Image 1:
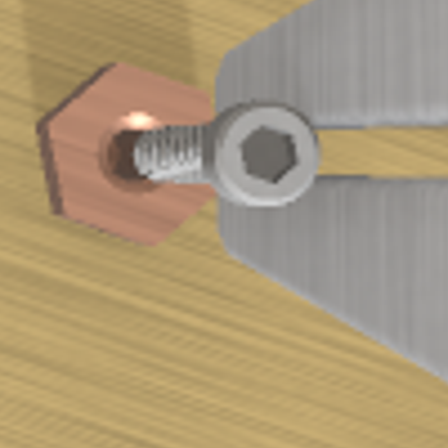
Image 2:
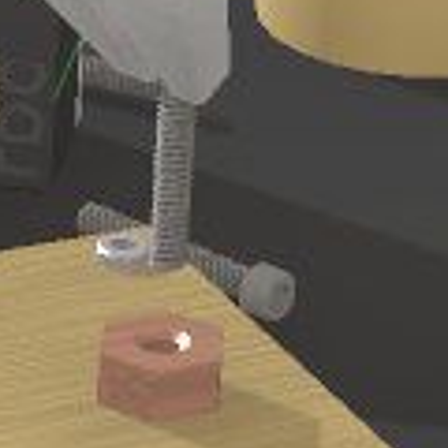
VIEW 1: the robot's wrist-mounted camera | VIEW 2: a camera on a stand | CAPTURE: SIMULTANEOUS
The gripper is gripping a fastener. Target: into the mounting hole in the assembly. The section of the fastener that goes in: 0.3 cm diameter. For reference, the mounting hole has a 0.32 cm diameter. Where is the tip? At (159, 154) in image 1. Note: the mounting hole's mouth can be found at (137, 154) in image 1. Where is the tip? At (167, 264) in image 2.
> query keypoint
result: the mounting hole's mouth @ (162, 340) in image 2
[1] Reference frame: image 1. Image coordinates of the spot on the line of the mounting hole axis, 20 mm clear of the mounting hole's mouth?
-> (218, 153)
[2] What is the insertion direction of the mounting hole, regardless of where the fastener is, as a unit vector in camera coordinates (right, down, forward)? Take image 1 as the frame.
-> [0.01, 0.01, 1.00]
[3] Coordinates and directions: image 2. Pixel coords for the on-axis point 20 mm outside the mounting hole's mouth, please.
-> (176, 105)
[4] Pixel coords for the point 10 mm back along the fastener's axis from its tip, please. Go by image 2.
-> (174, 146)
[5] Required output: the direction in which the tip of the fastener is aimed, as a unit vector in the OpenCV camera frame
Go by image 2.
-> [-0.01, 0.84, 0.54]
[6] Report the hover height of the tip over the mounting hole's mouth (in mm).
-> 6.6 mm
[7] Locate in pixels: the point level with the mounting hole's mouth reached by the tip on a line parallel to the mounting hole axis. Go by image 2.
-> (162, 340)
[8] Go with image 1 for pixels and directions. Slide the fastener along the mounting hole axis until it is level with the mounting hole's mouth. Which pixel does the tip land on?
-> (135, 154)
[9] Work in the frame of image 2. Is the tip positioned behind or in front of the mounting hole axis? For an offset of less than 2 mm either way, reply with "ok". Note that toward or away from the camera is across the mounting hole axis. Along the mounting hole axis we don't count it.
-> ok
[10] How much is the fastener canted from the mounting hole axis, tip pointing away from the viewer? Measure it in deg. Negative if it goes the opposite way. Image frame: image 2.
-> 0
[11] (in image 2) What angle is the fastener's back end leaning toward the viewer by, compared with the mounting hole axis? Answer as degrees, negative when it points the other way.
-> 0
